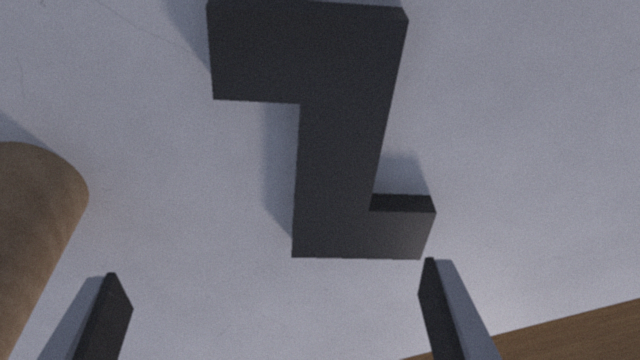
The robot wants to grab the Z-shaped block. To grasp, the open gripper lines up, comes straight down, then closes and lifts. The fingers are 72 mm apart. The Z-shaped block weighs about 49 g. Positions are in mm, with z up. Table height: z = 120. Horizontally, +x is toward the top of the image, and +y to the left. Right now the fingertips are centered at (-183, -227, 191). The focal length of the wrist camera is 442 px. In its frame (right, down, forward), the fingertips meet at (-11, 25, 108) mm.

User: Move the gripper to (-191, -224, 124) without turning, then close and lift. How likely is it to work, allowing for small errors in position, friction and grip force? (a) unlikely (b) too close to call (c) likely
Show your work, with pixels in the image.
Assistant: Open fingertips: (174, 153) and (368, 145)
Their height above the table: 4 mm
Way in: a finger hits the Z-shaped block at (376, 138).
Answer: a

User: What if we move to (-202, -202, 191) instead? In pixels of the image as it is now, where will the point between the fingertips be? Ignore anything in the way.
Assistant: (183, 330)

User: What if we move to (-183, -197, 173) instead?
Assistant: (166, 233)

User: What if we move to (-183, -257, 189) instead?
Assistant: (392, 269)

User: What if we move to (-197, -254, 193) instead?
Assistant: (377, 318)

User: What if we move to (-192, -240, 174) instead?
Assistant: (323, 251)

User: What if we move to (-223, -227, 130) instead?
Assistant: (285, 219)

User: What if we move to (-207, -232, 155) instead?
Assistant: (295, 239)

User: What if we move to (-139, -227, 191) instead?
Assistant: (258, 136)
